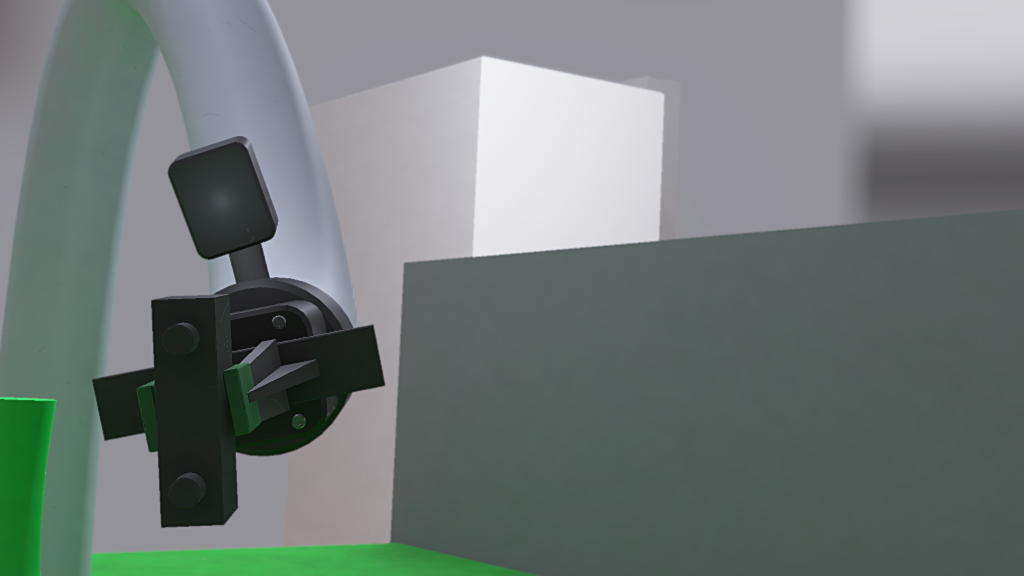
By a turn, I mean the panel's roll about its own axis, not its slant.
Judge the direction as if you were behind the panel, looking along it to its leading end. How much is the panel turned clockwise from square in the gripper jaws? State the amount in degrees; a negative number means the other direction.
-9
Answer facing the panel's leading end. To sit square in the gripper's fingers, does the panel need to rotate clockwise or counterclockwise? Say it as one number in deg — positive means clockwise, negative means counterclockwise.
-9
